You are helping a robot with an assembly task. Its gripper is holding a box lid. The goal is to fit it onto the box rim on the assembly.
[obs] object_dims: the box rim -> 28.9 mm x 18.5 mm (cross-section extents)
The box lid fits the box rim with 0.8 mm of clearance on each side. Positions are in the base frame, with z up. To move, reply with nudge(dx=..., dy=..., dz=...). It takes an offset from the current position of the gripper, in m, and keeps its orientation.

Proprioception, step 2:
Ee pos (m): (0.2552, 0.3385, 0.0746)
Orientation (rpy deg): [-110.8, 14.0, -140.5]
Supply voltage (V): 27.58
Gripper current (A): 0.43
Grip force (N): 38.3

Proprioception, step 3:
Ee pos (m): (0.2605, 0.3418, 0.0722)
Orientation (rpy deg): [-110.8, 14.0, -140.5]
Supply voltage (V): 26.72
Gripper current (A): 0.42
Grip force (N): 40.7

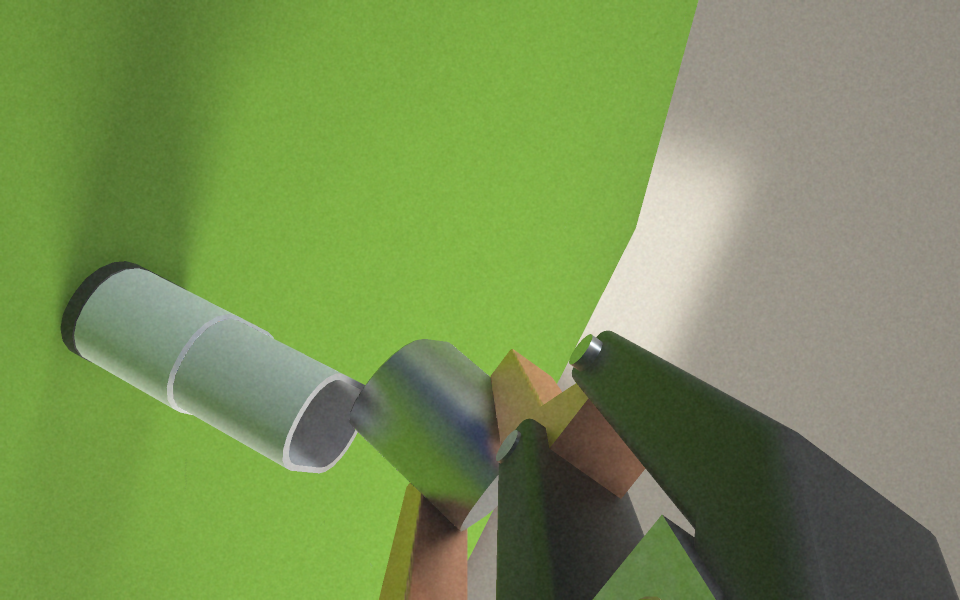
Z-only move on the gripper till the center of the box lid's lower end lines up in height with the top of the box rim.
nudge(dx=0.0000, dy=0.0000, dz=-0.0042)
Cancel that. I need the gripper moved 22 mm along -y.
nudge(dx=0.0000, dy=-0.0220, dz=0.0000)
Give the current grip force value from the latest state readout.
40.7 N
